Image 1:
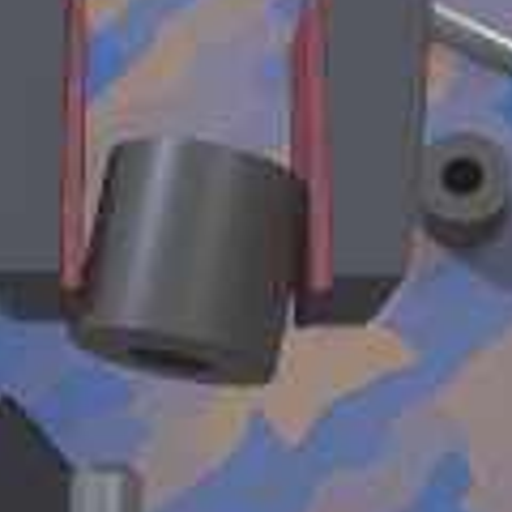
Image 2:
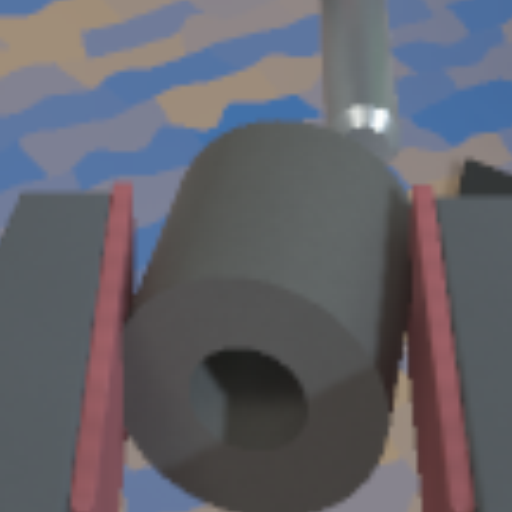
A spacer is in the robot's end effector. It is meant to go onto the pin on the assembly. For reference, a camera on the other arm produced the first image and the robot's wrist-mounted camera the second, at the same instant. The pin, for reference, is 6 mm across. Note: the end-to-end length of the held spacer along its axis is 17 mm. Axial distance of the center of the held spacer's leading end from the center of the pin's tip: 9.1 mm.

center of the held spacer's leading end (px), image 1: (170, 359)
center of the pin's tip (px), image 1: (107, 464)
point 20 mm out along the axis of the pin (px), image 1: (110, 236)
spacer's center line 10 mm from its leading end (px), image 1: (193, 249)
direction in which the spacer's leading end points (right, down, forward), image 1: [-0.21, 0.94, -0.27]
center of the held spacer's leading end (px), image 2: (297, 227)
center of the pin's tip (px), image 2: (364, 148)
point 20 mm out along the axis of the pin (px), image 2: (379, 336)
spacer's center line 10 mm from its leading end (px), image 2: (269, 323)
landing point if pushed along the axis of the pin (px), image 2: (295, 148)
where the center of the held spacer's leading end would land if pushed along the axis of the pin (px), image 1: (170, 465)
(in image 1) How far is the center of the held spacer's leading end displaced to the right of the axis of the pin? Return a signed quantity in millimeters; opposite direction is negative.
5.3
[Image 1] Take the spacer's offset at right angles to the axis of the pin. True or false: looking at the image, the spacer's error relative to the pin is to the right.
True
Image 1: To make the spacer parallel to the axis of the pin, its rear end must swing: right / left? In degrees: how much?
11 degrees left
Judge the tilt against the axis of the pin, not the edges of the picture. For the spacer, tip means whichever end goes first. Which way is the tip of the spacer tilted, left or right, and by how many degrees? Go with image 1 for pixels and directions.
Left, 11 degrees
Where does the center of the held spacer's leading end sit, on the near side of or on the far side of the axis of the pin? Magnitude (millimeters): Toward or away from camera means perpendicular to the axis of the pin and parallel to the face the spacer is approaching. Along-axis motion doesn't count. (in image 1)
0.2 mm to the far side
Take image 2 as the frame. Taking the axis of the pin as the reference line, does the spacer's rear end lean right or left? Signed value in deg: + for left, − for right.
11
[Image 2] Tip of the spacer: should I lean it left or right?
Left.
